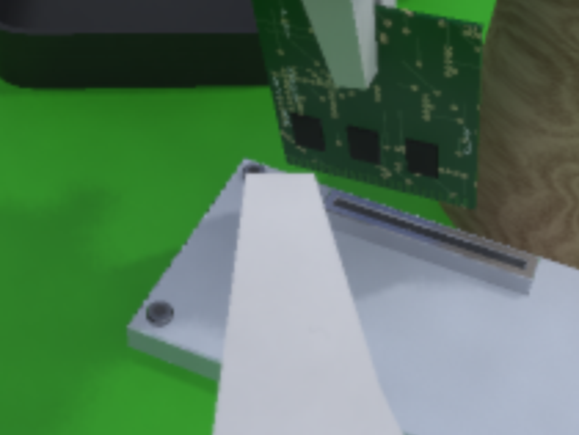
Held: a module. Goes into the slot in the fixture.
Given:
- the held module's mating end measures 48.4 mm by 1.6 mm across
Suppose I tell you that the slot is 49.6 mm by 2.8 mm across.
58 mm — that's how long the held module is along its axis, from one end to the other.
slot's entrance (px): (428, 231)
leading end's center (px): (378, 184)
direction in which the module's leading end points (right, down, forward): [0.10, 0.64, 0.76]
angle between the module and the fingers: 12.6°
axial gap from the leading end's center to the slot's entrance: 10.9 mm
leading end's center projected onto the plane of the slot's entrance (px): (373, 214)
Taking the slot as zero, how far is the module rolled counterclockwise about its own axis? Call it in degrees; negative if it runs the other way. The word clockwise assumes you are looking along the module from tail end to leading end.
0.0
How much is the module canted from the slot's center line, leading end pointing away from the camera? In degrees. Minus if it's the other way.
9.2
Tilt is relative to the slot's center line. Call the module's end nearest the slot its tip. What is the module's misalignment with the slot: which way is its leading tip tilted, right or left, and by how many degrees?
Right, 8.6 degrees
